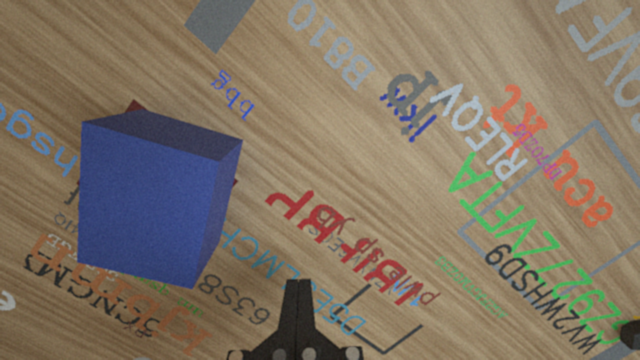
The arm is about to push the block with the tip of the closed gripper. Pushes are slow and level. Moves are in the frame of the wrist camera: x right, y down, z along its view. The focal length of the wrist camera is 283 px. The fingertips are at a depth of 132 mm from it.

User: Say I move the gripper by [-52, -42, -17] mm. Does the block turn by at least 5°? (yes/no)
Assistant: no

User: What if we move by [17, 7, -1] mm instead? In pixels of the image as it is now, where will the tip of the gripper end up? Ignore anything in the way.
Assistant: [337, 309]

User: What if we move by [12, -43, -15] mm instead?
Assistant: [325, 203]

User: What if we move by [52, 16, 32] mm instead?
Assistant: [394, 298]
